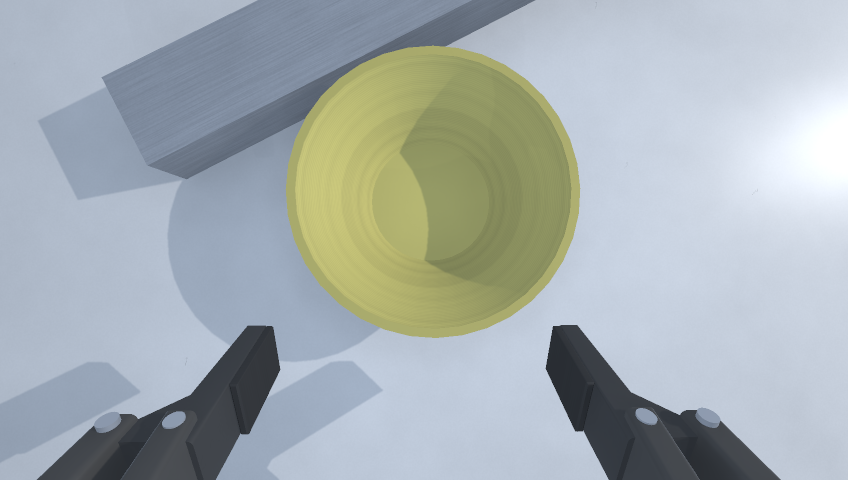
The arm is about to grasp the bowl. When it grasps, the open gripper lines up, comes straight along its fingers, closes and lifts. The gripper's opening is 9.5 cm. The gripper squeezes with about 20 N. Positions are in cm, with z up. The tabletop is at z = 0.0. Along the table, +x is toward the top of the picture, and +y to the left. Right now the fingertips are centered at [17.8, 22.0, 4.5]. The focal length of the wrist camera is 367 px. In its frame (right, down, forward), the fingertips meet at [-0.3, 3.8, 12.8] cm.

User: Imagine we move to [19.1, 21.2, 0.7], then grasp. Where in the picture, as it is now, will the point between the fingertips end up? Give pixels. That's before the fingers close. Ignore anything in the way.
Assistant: [431, 299]

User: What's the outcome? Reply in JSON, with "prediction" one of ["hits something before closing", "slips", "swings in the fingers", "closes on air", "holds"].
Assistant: {"prediction": "slips"}
